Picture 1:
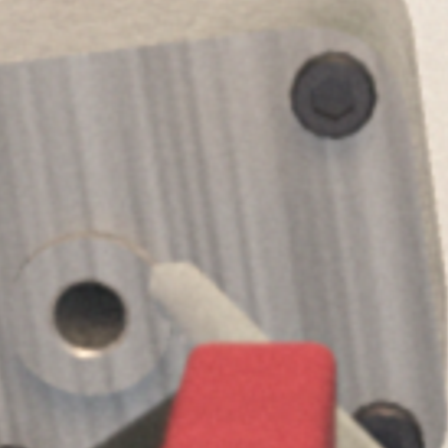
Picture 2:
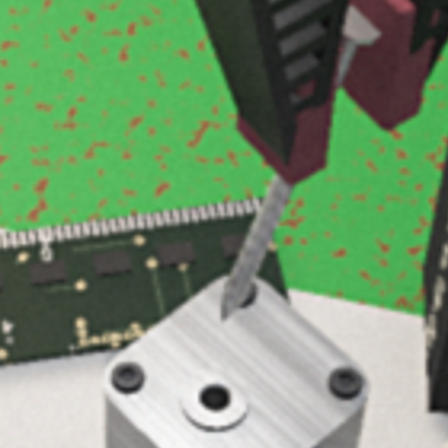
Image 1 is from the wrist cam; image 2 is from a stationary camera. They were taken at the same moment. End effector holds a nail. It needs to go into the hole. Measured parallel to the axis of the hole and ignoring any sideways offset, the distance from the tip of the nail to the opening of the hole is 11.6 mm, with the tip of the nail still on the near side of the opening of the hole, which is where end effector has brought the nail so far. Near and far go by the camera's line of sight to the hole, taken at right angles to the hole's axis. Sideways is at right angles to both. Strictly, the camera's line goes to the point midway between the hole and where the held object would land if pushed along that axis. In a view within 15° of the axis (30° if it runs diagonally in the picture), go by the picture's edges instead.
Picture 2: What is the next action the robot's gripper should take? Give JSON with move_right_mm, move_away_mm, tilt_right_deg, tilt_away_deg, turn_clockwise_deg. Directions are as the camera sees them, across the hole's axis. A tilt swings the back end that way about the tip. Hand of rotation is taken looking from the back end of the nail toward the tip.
{"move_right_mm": -0.3, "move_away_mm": -9.9, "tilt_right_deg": -15, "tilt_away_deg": -13, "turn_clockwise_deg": 0}
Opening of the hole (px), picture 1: (89, 317)
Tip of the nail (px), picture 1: (156, 268)
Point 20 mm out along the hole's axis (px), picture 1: (53, 401)
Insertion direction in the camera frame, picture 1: [0.00, -0.25, 0.97]
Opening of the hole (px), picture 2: (215, 397)
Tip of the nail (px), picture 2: (222, 321)
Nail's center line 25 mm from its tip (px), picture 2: (264, 226)
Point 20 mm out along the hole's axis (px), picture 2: (219, 340)
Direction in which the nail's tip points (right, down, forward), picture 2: [-0.25, 0.69, 0.68]
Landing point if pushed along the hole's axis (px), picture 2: (220, 354)
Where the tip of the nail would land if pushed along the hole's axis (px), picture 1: (171, 226)
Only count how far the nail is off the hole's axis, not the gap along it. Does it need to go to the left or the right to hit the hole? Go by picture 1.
left
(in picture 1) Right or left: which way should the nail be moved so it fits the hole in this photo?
left
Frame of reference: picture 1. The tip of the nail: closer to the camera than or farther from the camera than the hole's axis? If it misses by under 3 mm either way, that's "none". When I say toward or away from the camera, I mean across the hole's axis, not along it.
Closer
